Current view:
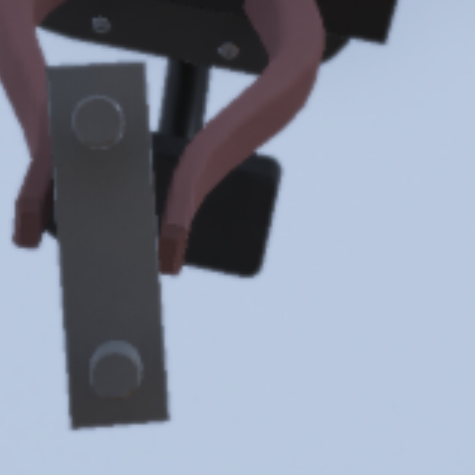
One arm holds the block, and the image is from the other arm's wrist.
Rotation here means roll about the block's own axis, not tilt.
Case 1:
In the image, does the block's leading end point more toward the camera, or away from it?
toward

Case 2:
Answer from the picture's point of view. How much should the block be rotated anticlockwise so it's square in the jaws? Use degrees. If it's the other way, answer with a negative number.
-15
